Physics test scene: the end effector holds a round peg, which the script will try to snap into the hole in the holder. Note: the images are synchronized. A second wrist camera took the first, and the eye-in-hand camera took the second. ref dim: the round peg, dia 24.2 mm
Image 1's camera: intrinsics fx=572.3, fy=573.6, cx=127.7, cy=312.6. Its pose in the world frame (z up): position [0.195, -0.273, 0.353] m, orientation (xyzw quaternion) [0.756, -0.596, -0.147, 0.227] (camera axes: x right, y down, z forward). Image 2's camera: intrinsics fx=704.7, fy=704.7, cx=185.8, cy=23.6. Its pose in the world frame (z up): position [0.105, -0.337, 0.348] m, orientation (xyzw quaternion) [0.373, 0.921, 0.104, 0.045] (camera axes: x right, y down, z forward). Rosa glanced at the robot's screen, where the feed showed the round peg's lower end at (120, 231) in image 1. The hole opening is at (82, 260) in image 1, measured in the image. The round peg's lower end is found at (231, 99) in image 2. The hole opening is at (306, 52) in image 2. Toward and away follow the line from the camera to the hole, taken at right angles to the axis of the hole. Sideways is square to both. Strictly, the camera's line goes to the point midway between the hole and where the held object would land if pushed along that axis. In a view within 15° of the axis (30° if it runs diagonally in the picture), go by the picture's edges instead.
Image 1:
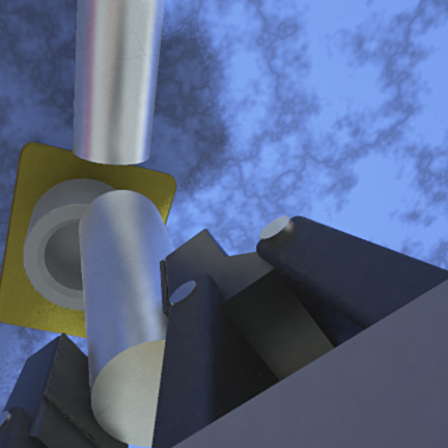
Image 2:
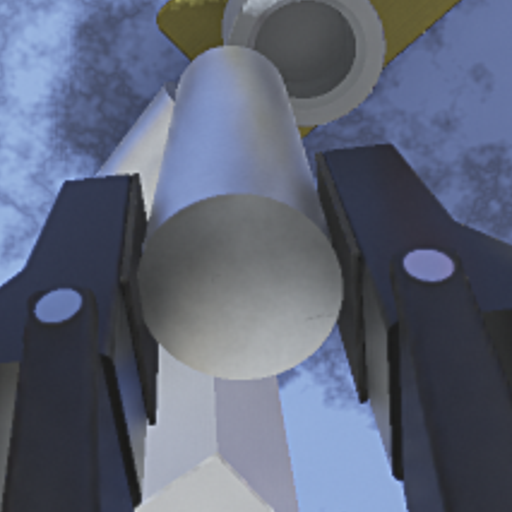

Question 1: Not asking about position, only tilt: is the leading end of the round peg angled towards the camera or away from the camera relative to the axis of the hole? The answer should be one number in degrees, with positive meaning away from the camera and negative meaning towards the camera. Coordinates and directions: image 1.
0
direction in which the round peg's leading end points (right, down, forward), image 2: [0.05, -0.20, 0.98]

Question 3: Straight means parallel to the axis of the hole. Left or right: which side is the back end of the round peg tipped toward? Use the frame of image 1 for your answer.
Right

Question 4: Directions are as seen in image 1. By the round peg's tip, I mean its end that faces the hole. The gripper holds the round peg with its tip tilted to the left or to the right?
The tip is tilted to the left.
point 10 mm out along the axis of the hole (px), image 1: (81, 274)
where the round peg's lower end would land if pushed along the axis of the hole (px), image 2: (228, 80)
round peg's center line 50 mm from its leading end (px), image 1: (142, 324)
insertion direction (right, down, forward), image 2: [0.00, -0.23, 0.97]

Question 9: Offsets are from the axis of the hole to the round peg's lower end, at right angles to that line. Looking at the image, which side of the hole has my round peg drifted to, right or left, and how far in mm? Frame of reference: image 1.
Right, 11.9 mm

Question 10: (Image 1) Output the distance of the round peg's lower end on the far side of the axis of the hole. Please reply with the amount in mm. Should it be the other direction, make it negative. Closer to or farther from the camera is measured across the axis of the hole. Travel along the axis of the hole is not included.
-15.7

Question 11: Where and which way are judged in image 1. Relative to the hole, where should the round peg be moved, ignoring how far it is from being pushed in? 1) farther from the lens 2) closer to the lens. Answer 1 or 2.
1
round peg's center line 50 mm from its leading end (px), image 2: (235, 199)
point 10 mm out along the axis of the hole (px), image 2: (313, 64)
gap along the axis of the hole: 13.5 mm
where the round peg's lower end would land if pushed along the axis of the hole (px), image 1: (119, 213)

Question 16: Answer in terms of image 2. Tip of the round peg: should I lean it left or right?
Left.

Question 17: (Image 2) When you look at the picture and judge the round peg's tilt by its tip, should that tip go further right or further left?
The tip should go further left.
